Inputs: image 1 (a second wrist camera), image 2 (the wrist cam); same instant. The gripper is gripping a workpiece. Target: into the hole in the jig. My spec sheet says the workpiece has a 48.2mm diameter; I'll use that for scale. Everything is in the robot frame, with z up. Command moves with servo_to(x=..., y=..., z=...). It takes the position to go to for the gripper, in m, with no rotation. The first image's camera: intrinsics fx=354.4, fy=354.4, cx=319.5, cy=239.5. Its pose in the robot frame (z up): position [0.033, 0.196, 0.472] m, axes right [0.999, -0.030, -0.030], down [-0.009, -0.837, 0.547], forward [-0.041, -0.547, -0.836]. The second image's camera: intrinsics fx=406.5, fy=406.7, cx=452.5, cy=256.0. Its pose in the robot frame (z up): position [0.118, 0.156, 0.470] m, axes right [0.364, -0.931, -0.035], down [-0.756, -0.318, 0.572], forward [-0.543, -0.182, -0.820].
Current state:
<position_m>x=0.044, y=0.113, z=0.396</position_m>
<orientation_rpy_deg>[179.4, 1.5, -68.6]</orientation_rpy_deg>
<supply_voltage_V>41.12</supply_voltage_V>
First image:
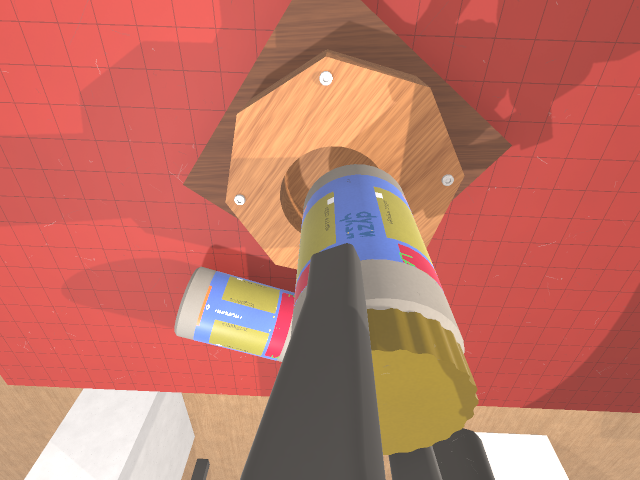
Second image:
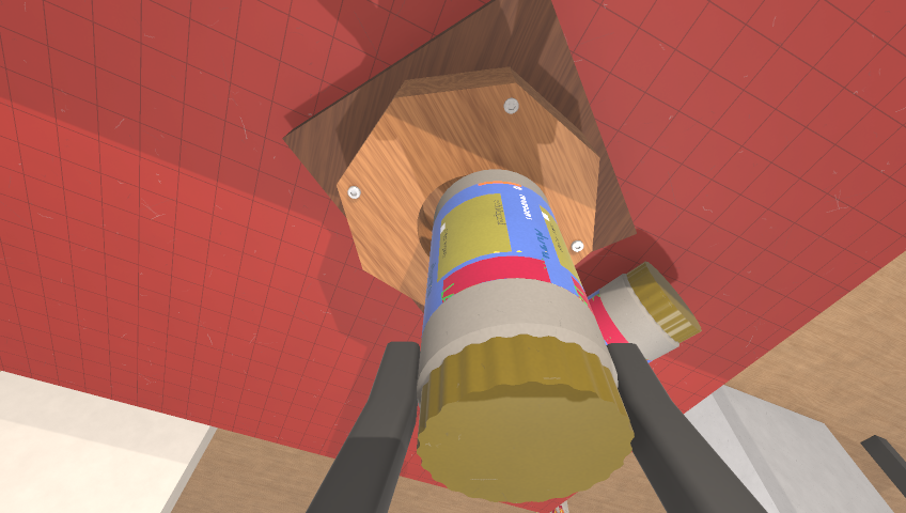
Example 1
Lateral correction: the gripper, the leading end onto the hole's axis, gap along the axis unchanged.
servo_to(x=0.034, y=0.116, z=0.396)
